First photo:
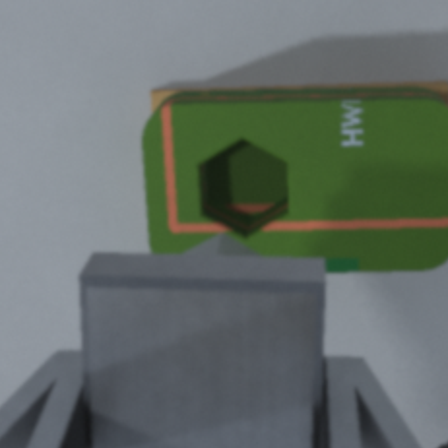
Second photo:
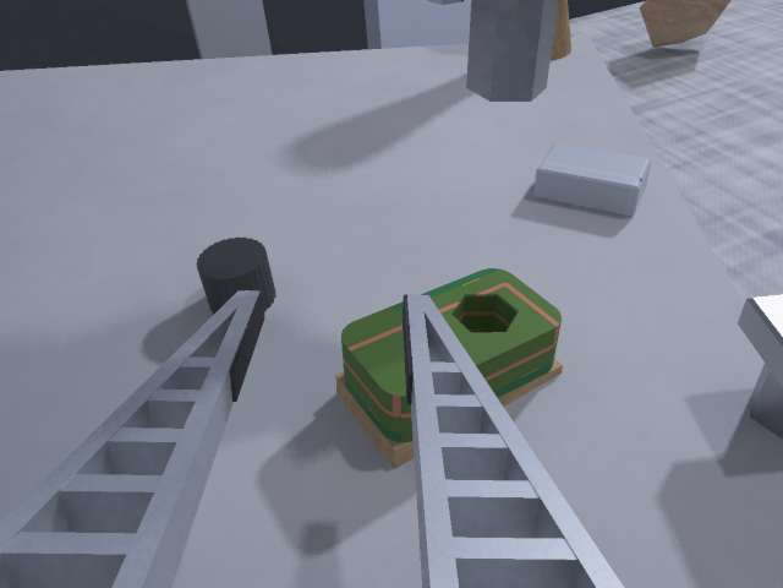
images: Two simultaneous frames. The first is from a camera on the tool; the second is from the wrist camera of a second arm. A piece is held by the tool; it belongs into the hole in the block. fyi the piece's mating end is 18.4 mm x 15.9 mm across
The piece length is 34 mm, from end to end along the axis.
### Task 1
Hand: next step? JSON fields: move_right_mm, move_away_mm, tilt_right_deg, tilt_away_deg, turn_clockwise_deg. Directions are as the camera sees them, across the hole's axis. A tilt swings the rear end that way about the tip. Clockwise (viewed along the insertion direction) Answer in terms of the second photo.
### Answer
{"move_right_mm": 0.0, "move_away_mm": -0.3, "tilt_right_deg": 0, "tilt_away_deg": 0, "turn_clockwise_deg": -3}
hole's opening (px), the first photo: (244, 189)
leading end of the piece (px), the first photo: (222, 298)
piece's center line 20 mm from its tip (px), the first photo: (211, 350)
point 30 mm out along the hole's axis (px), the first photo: (236, 228)
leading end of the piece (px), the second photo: (506, 87)
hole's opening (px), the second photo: (484, 312)
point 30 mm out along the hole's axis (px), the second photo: (493, 224)
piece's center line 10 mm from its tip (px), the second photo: (510, 43)
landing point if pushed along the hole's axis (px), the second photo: (484, 311)
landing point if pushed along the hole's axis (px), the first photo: (243, 190)
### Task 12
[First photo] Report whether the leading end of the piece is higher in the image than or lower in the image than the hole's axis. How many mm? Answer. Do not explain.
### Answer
0.2 mm lower
